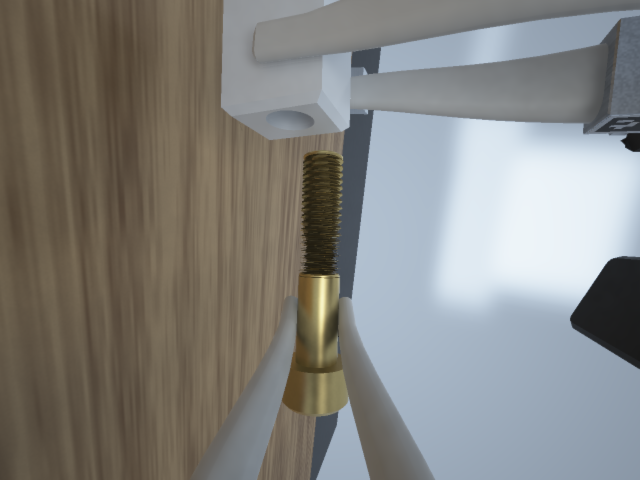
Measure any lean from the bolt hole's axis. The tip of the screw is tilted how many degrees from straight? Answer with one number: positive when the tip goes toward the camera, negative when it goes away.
-3°
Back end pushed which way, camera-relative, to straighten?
Away from the camera.
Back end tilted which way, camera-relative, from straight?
Toward the camera.
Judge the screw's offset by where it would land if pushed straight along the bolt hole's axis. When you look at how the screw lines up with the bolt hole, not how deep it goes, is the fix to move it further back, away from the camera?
No
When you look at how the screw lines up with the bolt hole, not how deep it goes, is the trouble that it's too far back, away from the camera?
Yes
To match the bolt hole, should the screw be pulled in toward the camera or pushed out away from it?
Pulled in
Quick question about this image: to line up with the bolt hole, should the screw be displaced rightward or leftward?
It should be displaced leftward.
